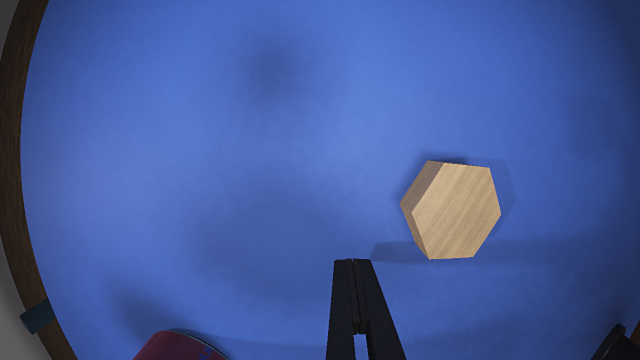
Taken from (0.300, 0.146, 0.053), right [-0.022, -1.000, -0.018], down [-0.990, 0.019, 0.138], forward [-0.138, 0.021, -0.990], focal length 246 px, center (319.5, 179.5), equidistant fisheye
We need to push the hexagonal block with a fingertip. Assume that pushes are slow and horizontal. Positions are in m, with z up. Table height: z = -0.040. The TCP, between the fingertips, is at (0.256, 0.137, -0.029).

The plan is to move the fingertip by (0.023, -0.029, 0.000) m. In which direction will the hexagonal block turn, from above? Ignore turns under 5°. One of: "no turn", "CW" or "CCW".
CW
